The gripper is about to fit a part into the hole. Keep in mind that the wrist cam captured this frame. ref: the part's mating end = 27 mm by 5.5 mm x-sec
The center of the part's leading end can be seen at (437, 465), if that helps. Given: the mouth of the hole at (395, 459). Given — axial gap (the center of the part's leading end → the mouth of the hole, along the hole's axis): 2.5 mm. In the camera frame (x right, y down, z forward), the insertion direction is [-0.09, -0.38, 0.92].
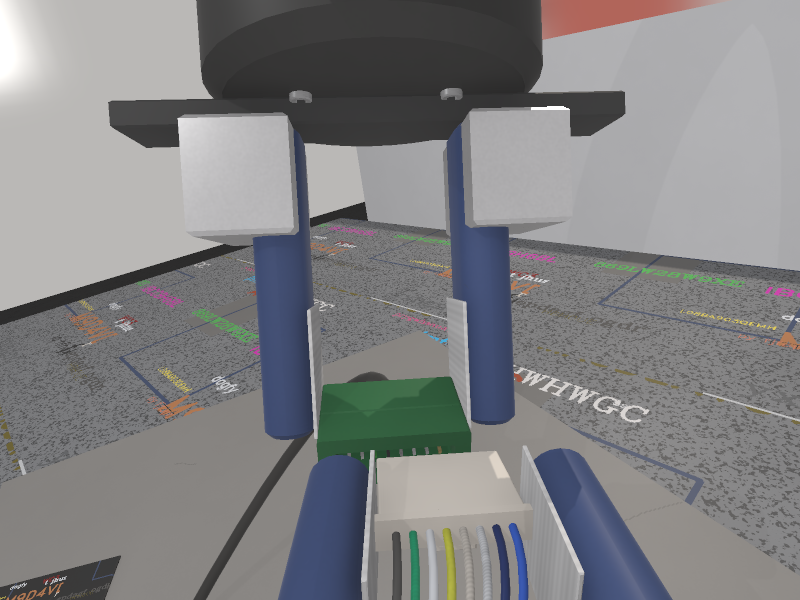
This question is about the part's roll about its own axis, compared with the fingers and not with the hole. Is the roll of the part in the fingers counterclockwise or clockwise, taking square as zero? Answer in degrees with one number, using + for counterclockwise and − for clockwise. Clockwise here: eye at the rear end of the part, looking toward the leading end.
1
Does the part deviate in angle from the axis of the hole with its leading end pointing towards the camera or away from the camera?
away
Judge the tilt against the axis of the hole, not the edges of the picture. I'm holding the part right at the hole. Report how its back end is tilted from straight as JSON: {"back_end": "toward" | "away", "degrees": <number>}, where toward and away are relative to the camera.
{"back_end": "toward", "degrees": 12}
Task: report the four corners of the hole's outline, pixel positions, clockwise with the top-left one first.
(333, 454), (455, 445), (454, 465), (335, 474)
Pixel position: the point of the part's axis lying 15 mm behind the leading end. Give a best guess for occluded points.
(448, 505)
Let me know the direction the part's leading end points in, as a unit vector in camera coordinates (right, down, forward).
[-0.06, -0.19, 0.98]
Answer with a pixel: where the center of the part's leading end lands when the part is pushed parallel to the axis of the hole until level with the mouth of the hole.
(435, 457)
